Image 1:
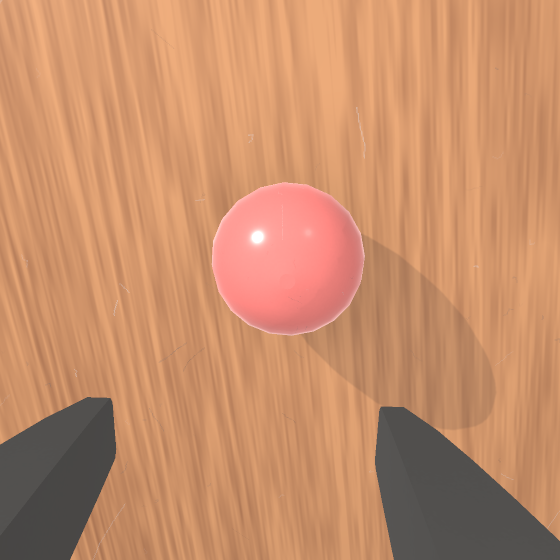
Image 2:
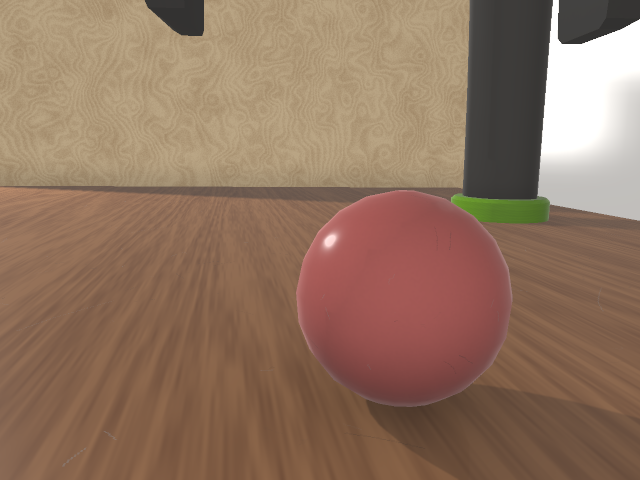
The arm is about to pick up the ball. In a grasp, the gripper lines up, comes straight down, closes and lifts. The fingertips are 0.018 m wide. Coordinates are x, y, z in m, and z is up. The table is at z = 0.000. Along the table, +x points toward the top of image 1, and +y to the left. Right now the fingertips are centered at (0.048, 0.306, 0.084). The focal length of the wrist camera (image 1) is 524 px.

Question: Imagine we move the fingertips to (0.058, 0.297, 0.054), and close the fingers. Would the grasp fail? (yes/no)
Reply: yes

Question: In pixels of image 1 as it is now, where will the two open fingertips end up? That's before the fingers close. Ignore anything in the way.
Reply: (169, 344) and (391, 351)
